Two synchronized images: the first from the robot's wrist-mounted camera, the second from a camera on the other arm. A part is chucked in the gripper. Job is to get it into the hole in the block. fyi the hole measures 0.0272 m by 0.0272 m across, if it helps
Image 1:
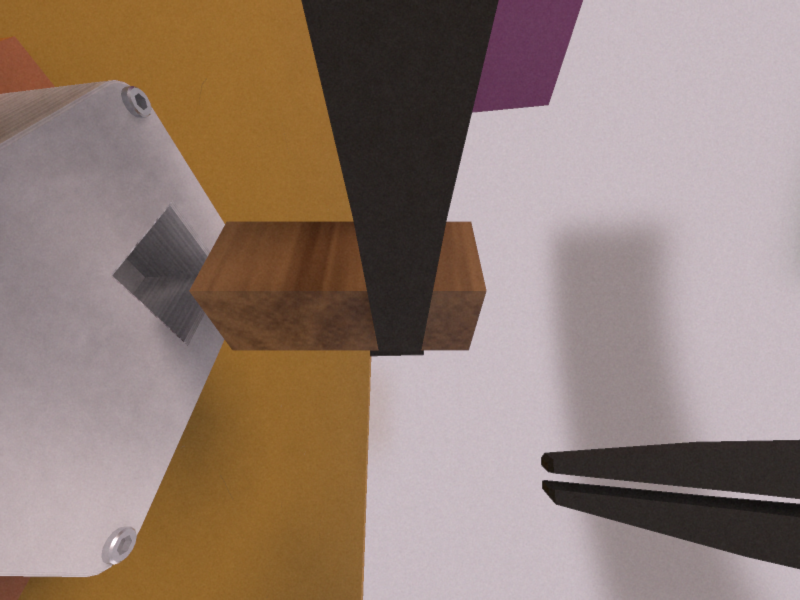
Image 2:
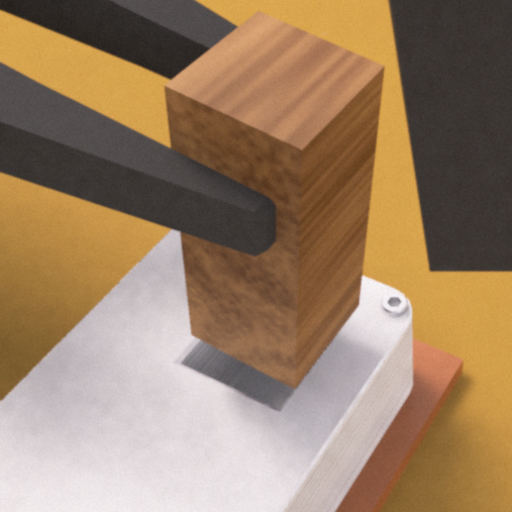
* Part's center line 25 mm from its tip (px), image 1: [315, 287]
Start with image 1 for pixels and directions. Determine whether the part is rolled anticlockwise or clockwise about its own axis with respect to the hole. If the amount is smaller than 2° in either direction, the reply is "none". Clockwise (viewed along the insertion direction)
none
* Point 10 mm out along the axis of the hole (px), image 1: [213, 272]
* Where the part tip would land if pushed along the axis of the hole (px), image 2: [283, 350]
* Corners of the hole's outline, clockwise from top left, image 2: [248, 280], [342, 320], [278, 407], [179, 361]
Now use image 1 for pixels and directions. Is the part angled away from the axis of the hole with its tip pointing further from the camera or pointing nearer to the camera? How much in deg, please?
Nearer, 6.0°
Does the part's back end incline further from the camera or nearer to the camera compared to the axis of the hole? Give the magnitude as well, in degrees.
Further, 6.0°
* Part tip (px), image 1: [229, 287]
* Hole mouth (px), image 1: [180, 274]
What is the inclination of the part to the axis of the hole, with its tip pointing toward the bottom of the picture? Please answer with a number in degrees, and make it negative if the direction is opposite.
-2.8
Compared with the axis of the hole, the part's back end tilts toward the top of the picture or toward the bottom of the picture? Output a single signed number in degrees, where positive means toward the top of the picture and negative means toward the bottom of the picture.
-2.8
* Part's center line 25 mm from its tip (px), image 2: [278, 247]
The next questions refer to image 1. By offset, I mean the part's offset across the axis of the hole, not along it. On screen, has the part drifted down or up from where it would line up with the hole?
Down
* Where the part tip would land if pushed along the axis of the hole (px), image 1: [192, 288]
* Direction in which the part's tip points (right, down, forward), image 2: [-0.16, 0.68, 0.72]
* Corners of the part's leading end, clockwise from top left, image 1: [226, 221], [256, 284], [232, 350], [189, 290]
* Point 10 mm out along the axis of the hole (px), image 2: [257, 314]
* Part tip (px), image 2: [277, 319]
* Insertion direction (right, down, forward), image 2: [-0.05, 0.69, 0.72]
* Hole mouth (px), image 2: [262, 340]
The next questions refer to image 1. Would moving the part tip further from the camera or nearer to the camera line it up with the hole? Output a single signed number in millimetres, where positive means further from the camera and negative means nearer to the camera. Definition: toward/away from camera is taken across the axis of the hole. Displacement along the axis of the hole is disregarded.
-4.0
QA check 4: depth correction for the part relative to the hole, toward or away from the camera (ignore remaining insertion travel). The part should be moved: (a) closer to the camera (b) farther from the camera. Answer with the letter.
a
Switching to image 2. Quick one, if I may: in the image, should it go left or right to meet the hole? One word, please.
left
